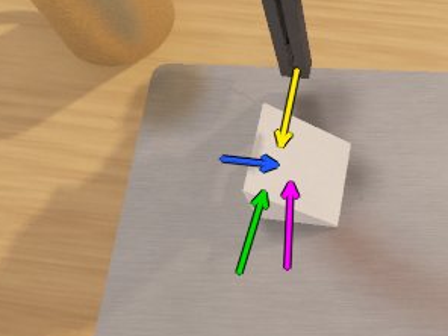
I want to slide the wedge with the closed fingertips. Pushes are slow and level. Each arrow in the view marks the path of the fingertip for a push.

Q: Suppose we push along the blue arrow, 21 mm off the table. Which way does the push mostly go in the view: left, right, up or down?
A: right

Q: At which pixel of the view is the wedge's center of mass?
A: (290, 169)

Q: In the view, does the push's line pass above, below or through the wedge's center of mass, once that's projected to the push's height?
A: Through it

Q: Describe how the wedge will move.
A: It slides along with almost no turn.
